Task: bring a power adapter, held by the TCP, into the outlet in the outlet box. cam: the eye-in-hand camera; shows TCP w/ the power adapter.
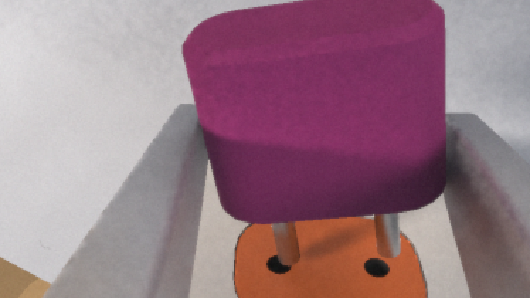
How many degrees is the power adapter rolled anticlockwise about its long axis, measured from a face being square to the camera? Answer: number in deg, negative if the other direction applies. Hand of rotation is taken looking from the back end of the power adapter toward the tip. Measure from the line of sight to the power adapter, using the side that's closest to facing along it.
-1

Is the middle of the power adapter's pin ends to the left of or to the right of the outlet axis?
right

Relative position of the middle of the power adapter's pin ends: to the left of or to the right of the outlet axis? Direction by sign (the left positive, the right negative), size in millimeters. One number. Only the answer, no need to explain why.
-2

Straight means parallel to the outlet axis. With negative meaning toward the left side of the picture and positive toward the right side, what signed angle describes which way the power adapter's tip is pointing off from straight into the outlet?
+10°

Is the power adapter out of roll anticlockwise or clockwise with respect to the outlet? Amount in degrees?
clockwise, 1 degree
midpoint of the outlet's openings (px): [327, 266]
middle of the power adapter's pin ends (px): [338, 255]
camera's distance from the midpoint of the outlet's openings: 12.4 cm
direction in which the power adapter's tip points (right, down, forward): [0.18, 0.85, 0.49]
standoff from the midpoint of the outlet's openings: 3 mm
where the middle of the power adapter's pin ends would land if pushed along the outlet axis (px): [337, 266]
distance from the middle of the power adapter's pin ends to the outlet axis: 2 mm
